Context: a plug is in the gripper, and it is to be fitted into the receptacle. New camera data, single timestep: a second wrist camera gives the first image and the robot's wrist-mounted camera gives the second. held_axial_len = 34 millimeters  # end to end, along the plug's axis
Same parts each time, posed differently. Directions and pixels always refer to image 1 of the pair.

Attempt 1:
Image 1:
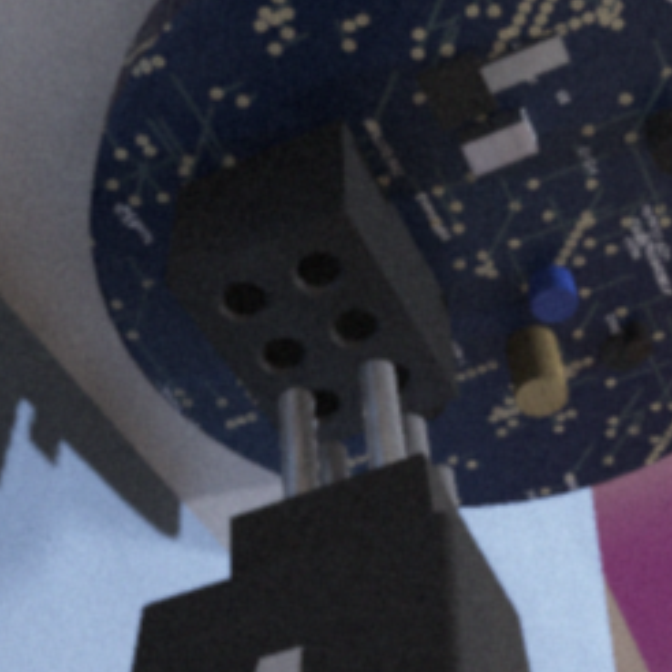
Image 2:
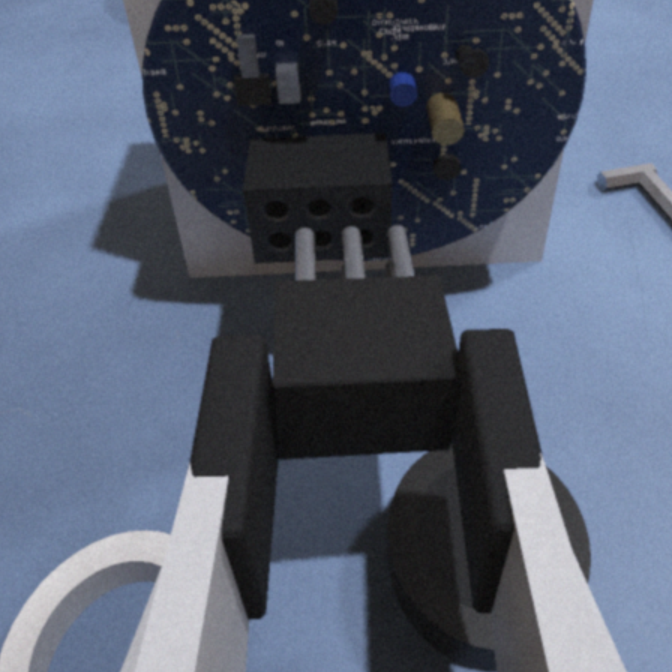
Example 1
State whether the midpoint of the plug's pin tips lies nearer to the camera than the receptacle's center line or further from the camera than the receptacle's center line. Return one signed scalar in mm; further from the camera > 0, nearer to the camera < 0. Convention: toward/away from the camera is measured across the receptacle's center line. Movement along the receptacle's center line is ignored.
3.8
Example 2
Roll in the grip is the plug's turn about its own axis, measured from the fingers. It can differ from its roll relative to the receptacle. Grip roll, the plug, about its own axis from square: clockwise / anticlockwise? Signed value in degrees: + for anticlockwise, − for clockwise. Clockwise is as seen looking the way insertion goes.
-3
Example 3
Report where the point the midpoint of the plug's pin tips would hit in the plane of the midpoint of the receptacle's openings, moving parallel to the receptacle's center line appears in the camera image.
(365, 369)

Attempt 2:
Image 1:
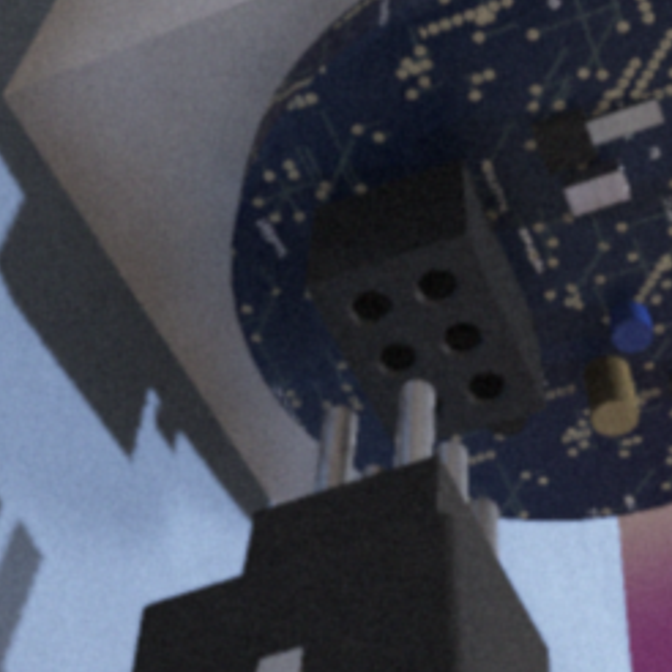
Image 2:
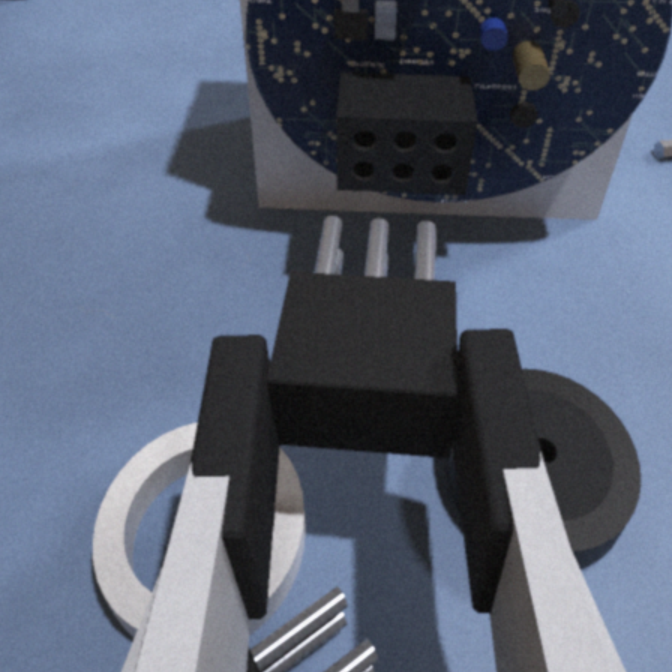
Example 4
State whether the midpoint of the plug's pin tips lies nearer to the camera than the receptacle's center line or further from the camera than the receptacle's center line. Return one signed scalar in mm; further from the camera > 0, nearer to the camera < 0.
-4.4
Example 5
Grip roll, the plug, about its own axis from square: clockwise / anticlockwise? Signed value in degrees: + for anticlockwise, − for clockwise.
0
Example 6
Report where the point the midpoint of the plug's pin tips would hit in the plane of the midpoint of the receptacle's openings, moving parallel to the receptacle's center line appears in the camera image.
(413, 320)
